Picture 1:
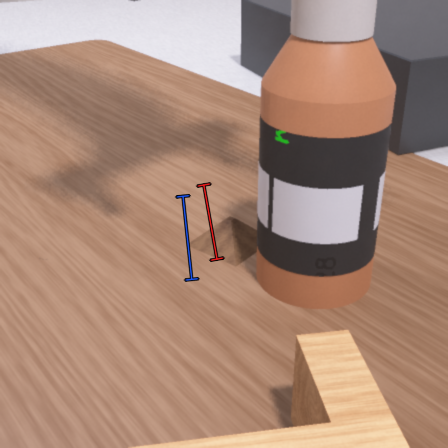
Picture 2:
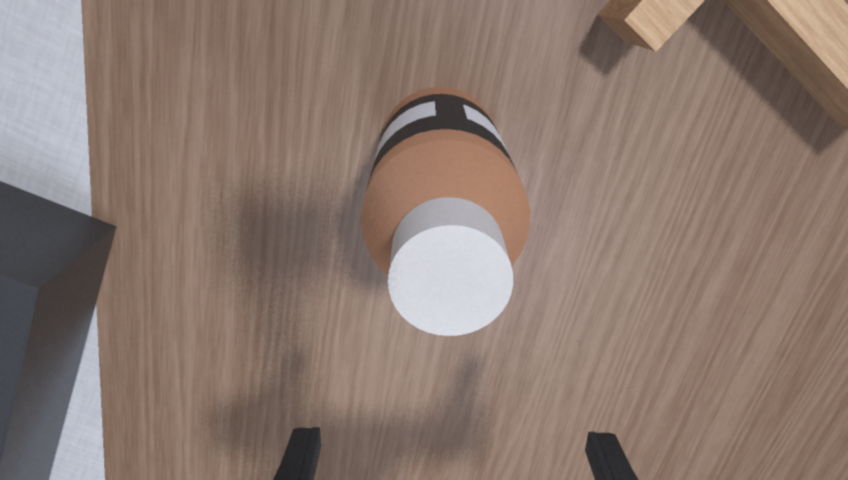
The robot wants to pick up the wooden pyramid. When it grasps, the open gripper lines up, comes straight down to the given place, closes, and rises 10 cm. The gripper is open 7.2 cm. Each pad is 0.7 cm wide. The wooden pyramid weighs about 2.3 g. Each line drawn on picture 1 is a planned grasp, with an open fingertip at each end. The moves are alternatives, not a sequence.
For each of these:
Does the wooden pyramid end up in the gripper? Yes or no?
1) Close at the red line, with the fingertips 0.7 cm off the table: No
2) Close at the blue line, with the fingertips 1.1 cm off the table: No
